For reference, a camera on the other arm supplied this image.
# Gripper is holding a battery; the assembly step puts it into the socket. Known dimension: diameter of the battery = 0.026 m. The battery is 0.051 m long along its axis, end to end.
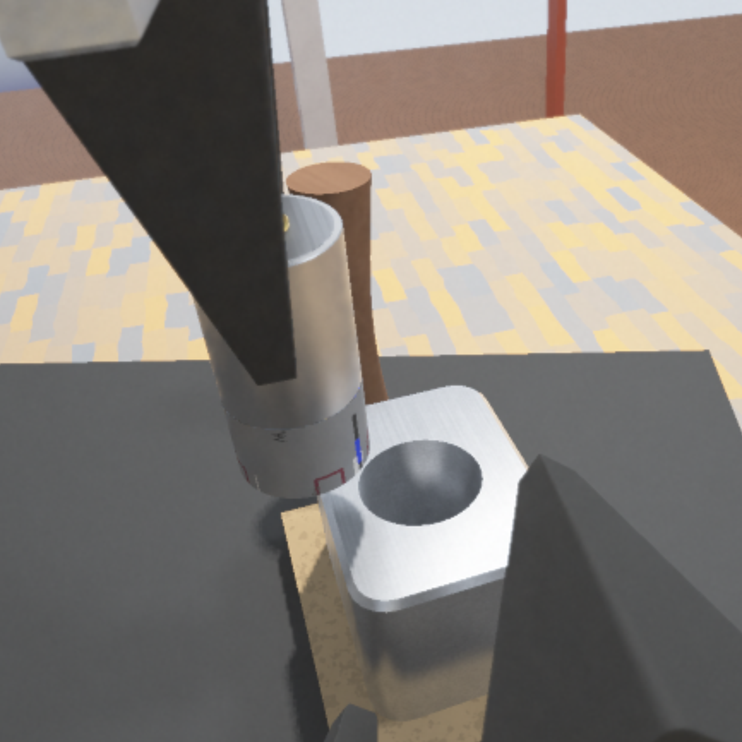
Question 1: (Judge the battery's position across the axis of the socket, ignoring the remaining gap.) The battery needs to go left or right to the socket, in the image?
Right
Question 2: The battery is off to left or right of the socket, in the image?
Left
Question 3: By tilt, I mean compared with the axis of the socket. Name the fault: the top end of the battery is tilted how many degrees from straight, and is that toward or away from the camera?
3 degrees toward the camera
